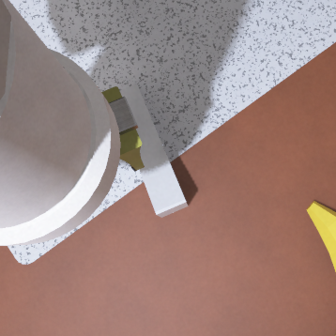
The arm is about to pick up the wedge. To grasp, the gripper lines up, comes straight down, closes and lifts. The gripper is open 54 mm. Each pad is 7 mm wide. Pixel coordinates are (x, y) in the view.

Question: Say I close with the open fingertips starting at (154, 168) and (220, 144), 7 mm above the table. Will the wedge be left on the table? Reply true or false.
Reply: true
